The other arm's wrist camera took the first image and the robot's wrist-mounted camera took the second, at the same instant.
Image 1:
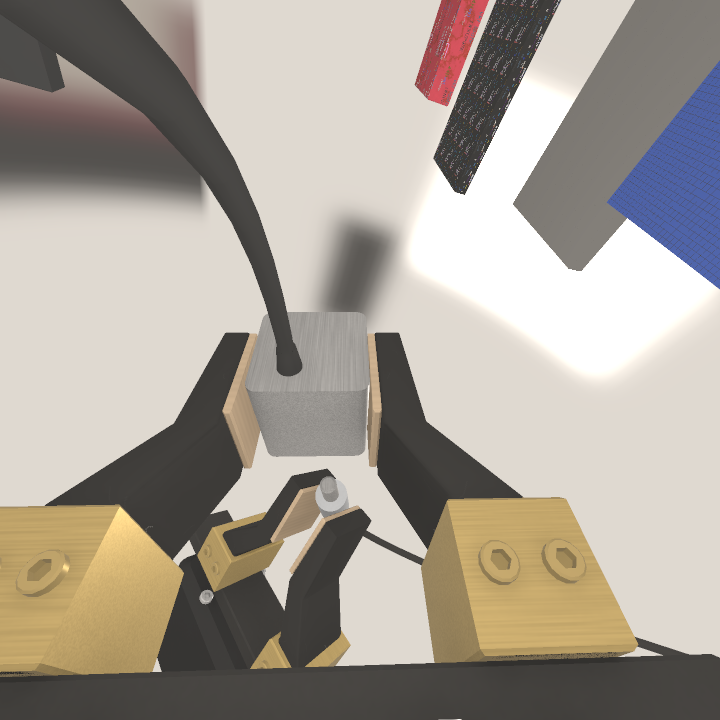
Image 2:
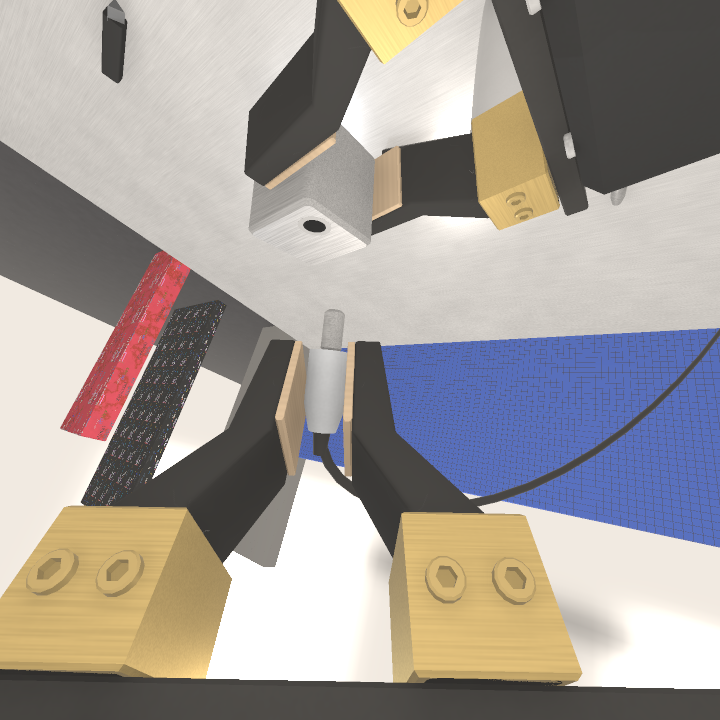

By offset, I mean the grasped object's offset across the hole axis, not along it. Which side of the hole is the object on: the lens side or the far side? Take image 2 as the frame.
the far side

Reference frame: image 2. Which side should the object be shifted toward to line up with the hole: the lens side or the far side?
the lens side

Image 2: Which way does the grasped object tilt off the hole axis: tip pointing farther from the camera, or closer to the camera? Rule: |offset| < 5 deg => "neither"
closer

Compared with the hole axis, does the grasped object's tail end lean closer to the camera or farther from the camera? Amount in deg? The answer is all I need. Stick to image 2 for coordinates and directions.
6 deg farther

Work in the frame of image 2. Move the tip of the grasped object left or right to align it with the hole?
left

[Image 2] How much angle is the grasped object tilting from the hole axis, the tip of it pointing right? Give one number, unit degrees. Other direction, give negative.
2

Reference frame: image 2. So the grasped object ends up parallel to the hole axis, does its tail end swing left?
no

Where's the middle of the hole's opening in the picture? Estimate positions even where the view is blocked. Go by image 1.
(302, 435)

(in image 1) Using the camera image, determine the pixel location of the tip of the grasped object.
(327, 483)

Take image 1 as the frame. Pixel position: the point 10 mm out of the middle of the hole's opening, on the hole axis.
(305, 453)

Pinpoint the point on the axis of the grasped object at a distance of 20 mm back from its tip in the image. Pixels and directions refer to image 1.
(333, 502)

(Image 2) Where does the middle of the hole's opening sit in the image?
(314, 226)

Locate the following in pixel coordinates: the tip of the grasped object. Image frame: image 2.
(335, 310)

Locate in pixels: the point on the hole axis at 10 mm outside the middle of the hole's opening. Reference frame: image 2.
(311, 261)

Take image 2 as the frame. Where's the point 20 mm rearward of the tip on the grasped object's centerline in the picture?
(326, 386)

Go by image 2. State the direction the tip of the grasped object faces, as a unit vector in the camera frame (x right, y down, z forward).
[0.10, -0.99, 0.07]

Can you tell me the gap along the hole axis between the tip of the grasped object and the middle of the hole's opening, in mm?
22.5

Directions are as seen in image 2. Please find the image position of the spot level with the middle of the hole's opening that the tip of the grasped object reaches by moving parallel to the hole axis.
(340, 232)

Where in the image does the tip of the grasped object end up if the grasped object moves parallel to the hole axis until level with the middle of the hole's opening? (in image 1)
(324, 447)

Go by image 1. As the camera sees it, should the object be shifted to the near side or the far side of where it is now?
the far side

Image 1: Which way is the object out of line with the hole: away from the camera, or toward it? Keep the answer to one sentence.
It is out of line toward the camera.
